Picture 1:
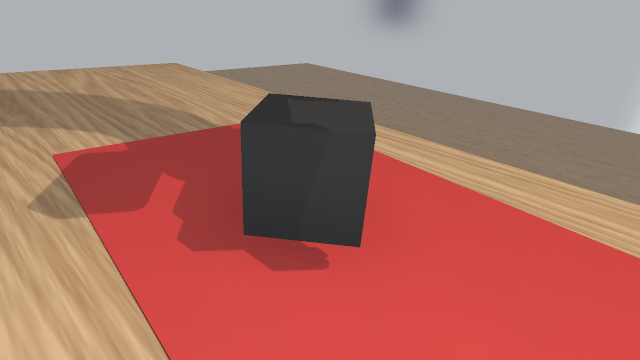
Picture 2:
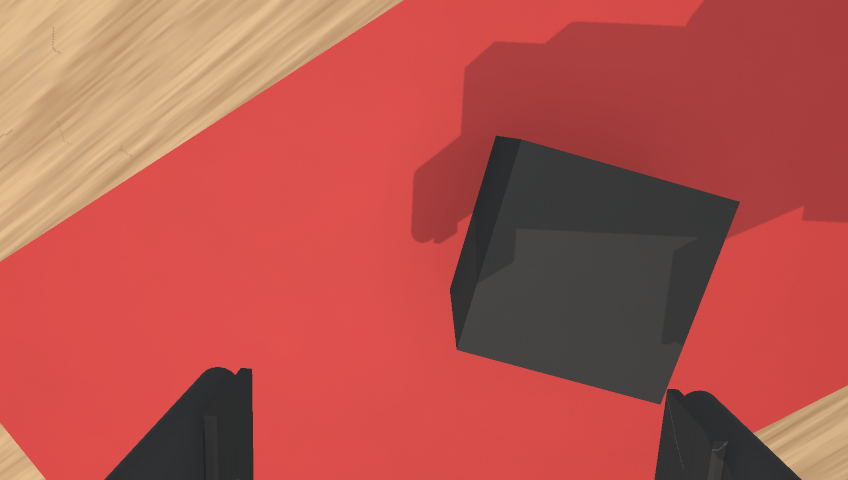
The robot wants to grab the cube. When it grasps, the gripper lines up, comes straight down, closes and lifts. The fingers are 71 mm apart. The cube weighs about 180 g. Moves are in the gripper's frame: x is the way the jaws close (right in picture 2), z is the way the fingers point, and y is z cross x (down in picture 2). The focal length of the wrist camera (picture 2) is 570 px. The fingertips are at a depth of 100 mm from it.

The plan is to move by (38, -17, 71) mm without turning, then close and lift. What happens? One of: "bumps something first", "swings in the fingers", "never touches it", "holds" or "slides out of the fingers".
holds

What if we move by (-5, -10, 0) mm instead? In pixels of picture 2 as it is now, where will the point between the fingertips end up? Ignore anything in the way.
(431, 389)

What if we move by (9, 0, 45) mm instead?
(484, 346)

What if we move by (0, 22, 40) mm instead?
(443, 435)

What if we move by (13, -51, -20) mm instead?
(588, 159)
